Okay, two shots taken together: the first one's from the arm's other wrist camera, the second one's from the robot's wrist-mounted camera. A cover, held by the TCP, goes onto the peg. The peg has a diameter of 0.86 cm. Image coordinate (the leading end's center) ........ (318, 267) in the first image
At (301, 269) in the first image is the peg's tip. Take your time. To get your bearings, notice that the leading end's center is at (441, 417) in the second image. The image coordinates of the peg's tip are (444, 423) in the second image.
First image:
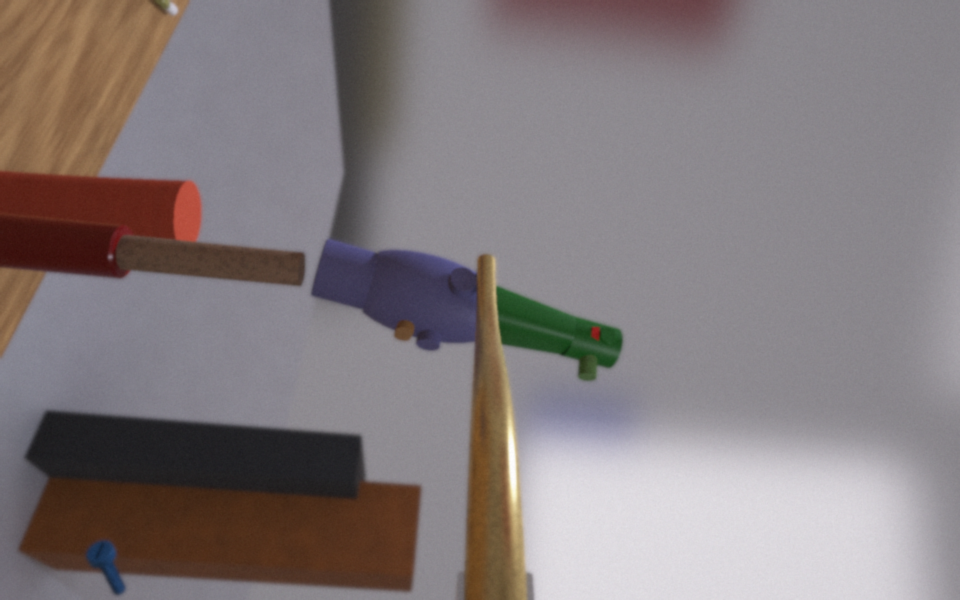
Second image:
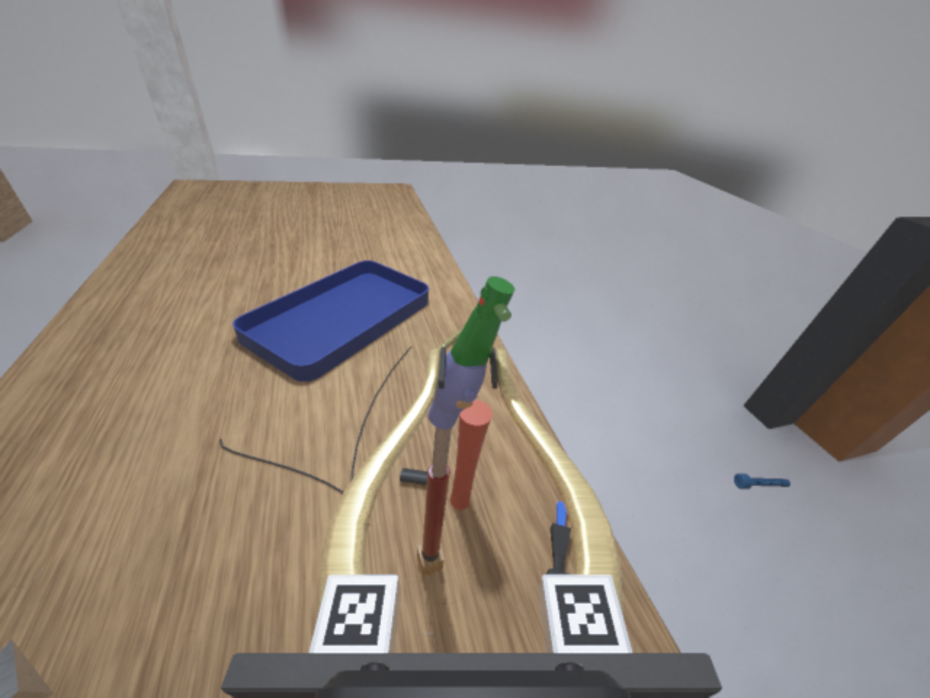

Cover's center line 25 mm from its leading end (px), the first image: (416, 294)
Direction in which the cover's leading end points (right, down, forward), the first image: [-0.94, -0.26, -0.20]
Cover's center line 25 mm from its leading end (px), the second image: (456, 384)
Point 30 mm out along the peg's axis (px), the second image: (448, 380)
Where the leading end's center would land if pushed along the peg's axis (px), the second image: (441, 423)
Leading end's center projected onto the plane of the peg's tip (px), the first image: (301, 265)

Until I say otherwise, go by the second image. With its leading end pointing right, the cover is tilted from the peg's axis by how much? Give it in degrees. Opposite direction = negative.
-12

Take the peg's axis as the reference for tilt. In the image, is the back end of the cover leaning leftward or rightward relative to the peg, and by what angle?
Rightward, 12°

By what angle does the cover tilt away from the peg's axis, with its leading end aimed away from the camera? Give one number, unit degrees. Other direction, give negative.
0
